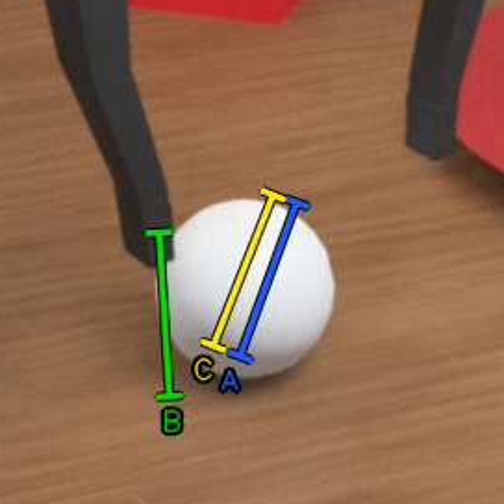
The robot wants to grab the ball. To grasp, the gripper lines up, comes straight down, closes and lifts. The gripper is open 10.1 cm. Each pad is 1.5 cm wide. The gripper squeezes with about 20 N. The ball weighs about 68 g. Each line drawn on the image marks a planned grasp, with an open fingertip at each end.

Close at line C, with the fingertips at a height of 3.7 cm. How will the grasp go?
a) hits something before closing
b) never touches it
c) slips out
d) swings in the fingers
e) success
e
